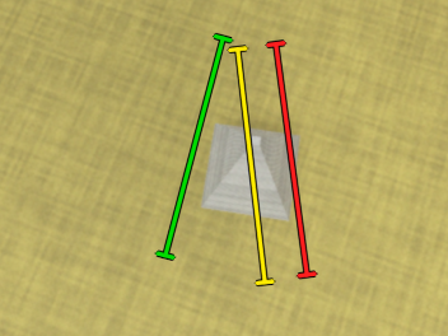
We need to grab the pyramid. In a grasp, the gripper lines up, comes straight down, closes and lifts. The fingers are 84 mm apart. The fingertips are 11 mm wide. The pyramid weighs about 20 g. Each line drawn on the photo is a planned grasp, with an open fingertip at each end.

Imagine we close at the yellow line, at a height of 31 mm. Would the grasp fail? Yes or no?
No
